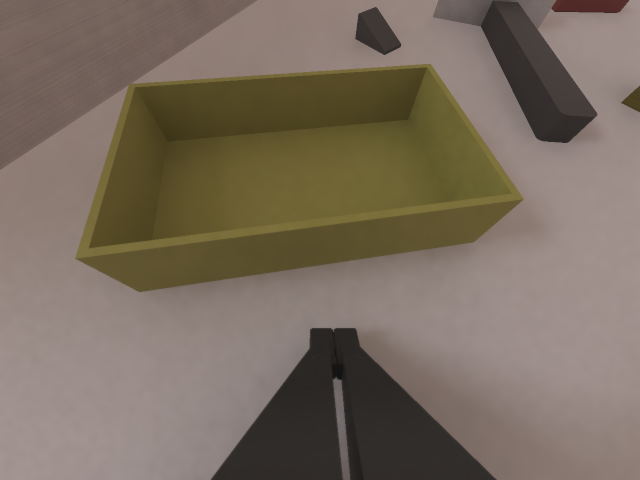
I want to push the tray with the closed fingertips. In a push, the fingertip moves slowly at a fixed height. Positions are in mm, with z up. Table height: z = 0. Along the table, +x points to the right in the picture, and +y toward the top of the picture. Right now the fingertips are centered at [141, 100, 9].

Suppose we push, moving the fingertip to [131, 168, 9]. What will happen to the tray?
It slides along with almost no turn.
